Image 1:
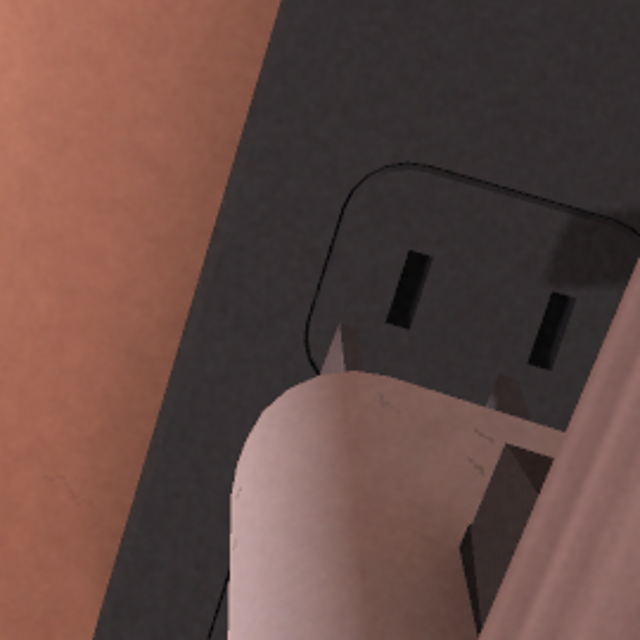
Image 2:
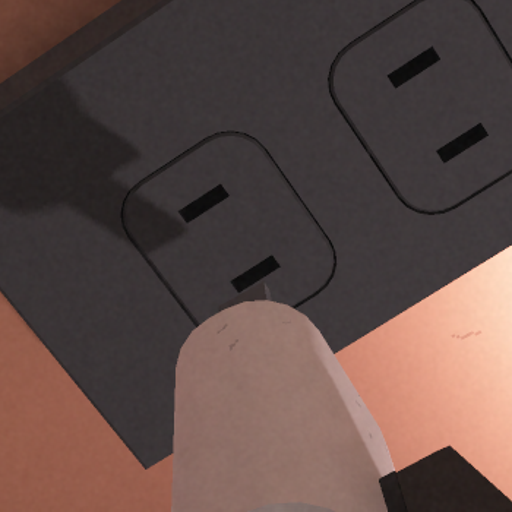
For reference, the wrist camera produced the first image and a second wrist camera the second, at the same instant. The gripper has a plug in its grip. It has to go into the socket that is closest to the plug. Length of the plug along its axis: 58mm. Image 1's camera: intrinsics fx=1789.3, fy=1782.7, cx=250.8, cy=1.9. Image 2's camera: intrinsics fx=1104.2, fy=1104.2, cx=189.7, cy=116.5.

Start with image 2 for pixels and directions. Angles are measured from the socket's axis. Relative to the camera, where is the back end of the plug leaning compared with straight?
Toward the camera
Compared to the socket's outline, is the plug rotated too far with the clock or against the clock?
with
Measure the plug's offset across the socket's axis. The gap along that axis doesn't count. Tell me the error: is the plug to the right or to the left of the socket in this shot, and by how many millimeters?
To the right, 2.8 millimeters
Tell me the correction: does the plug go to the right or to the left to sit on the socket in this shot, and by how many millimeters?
To the left, 2.8 millimeters
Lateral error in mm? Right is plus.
2.8 mm
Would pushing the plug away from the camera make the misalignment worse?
Yes
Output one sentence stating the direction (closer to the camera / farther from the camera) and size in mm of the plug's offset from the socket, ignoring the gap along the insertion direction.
The plug is 5.8 mm farther from the camera.
